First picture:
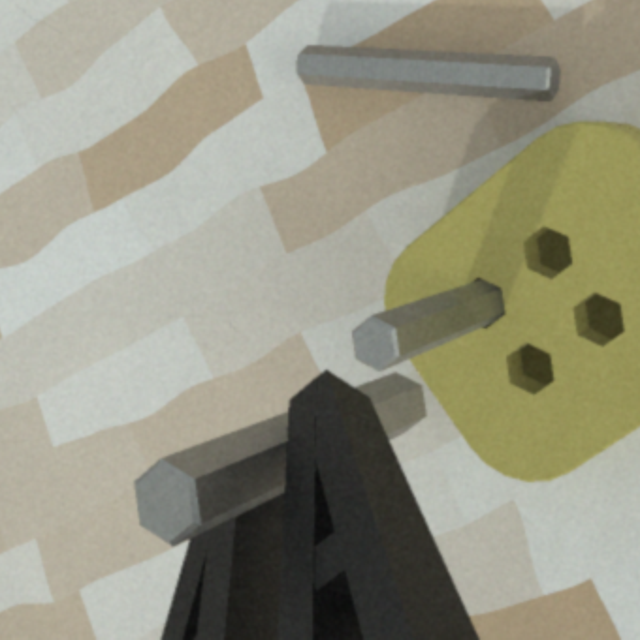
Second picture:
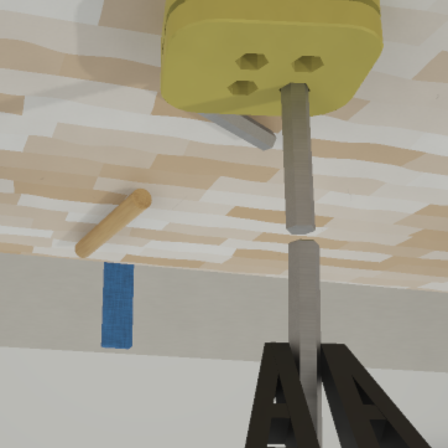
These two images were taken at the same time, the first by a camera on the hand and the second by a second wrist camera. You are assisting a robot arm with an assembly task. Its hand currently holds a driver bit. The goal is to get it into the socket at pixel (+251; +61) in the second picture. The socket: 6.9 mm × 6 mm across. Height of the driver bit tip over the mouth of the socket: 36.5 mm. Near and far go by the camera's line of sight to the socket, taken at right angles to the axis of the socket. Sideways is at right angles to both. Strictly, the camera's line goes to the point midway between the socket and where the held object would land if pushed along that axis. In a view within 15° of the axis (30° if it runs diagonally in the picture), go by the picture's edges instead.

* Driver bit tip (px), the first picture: [401, 401]
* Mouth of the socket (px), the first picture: [598, 319]
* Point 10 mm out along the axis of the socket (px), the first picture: [575, 332]
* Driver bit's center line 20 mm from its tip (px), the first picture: [302, 444]
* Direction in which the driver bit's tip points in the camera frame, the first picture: [0.49, -0.01, 0.87]
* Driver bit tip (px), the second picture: [303, 242]
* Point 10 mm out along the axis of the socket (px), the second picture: [253, 106]
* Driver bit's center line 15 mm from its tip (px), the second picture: [304, 320]
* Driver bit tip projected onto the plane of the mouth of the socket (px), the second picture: [296, 72]
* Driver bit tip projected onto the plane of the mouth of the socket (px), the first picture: [522, 340]

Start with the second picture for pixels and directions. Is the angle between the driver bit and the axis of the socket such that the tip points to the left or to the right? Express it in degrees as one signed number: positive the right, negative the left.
2

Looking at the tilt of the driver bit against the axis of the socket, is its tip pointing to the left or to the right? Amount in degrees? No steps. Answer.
2° right

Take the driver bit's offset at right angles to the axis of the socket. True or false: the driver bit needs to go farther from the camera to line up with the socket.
False

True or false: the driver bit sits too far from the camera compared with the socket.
True

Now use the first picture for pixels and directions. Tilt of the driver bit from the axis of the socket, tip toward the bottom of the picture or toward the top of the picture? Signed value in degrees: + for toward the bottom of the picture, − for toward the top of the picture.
2

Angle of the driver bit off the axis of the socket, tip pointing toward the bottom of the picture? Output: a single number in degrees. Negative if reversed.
2
